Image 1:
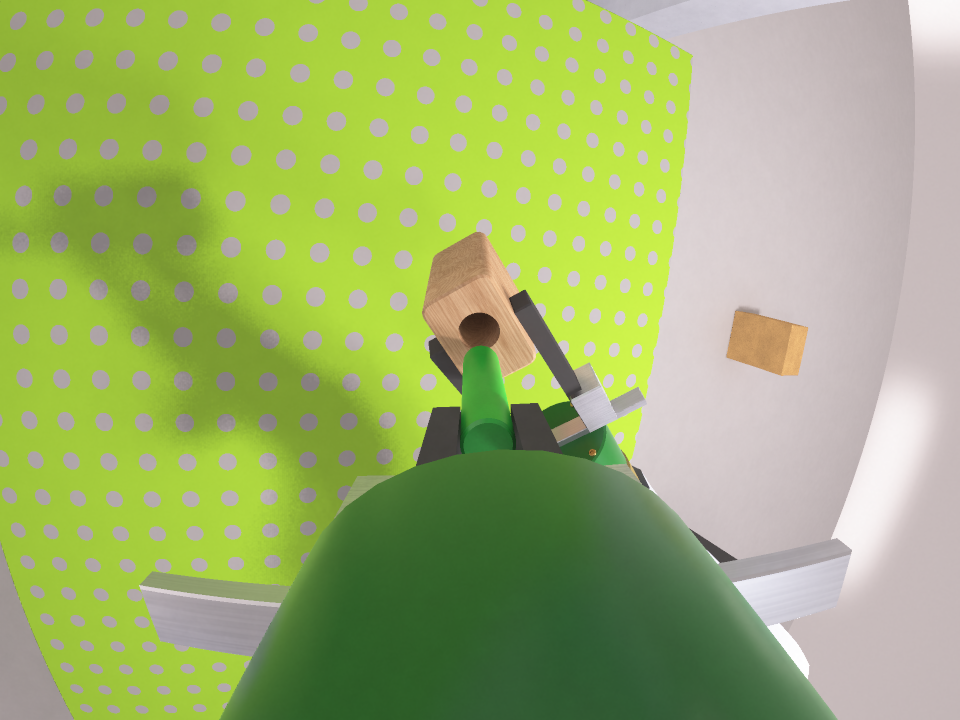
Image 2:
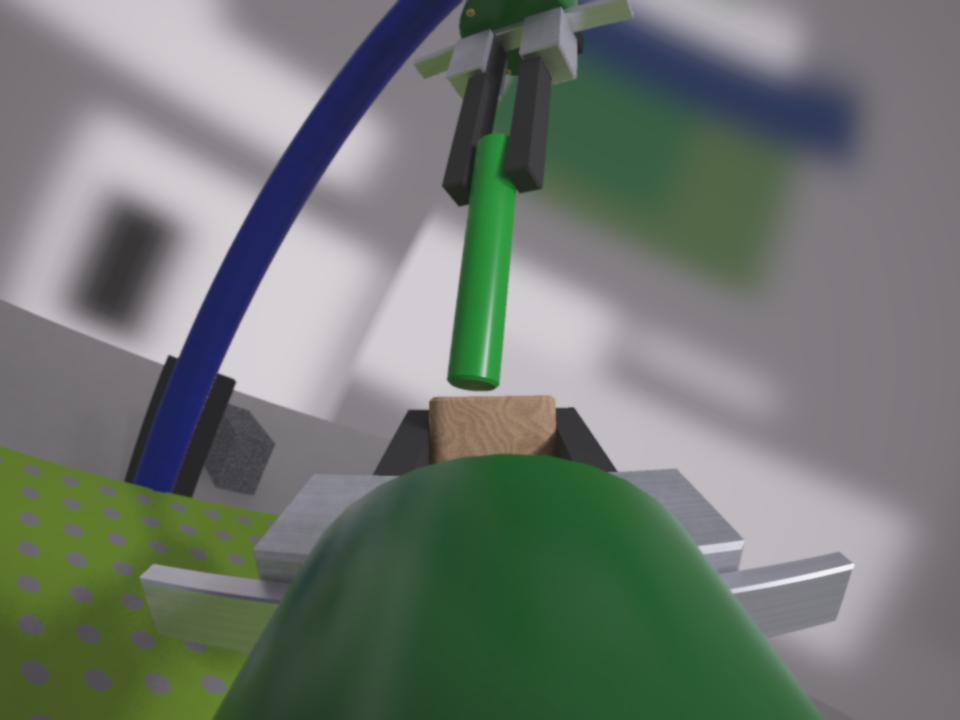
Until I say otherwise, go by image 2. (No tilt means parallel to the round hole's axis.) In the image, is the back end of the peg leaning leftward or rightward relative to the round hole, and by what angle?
Rightward, 6.3°
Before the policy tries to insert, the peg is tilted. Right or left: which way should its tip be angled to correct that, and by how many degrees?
Right, 6.3 degrees
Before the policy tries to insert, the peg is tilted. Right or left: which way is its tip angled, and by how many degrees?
Left, 6.3 degrees
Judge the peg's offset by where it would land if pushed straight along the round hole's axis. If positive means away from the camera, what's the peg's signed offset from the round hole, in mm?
-13.6 mm
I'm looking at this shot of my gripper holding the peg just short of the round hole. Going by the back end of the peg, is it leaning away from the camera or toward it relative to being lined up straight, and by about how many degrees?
Away from the camera, 11.6°
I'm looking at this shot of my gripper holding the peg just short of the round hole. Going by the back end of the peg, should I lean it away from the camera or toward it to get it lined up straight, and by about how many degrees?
Toward the camera, 11.6°
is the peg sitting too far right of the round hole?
no
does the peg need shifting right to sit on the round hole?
yes
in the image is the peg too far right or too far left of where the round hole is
too far left
